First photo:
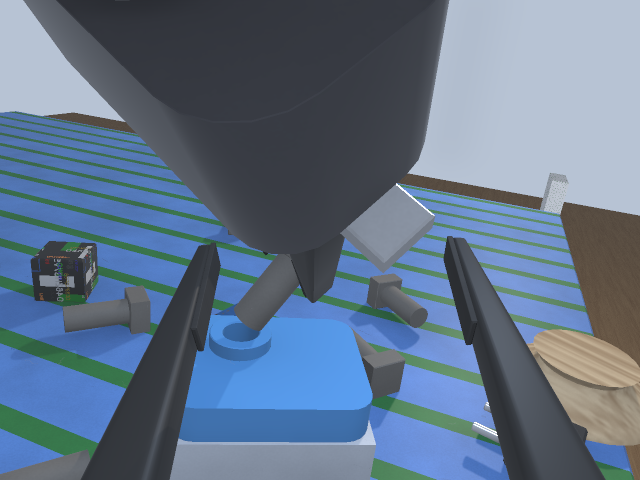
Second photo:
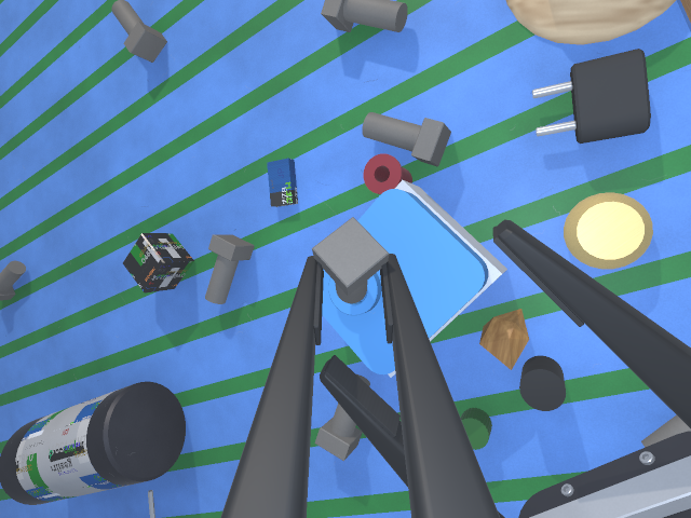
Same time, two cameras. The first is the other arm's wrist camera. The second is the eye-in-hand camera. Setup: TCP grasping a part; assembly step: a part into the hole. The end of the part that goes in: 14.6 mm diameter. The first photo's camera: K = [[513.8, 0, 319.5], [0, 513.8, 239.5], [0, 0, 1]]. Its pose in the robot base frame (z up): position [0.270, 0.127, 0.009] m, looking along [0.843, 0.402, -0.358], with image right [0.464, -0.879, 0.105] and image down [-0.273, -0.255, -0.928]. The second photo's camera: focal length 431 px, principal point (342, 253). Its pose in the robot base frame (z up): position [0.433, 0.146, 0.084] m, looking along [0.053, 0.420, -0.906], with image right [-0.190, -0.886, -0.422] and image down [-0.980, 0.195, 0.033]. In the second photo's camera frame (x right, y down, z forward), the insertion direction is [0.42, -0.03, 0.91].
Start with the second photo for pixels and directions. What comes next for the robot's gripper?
Tilt the part's back end 18° toward the bottom of the picture and 29° further from the camera, pivoting on its tip. Move the part 3 mm further from the camera. Then slide it straight in.
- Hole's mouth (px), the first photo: (240, 331)
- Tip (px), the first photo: (248, 318)
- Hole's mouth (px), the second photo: (352, 289)
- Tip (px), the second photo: (351, 288)
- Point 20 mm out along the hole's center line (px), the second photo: (333, 293)
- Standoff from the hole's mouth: 7 mm
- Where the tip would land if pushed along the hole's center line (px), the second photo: (357, 287)
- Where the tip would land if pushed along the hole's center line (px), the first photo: (247, 332)

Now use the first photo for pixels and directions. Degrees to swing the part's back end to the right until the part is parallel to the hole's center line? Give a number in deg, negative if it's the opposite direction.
-33

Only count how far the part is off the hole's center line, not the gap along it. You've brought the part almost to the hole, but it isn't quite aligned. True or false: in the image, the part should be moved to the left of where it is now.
True
